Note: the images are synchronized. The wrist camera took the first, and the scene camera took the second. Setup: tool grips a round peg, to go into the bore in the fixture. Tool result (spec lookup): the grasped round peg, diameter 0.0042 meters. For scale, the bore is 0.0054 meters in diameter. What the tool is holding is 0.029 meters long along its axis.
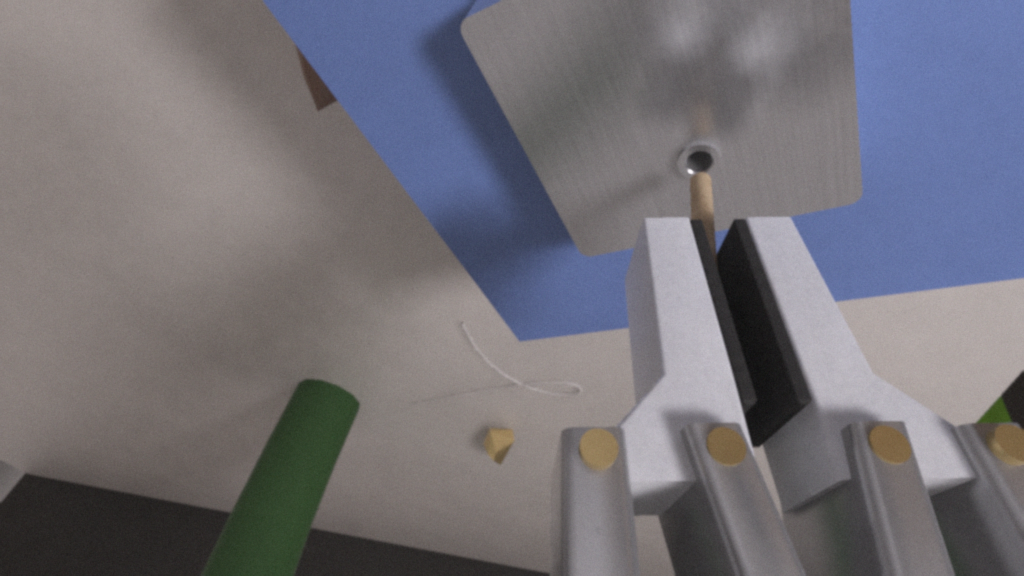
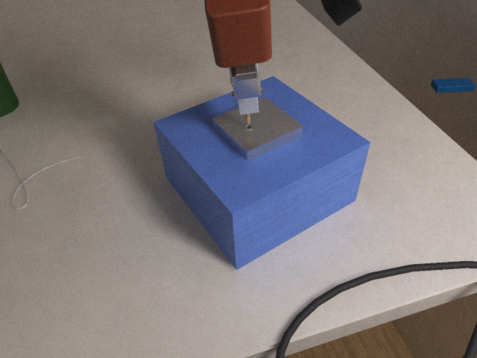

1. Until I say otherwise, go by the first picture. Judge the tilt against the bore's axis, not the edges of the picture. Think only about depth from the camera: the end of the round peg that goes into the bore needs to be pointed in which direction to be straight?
Away from the camera
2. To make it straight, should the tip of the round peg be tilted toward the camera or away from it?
The tip should be tilted 2° away from the camera.
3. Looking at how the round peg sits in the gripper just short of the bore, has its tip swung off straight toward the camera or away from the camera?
Its tip has swung 2° toward the camera.
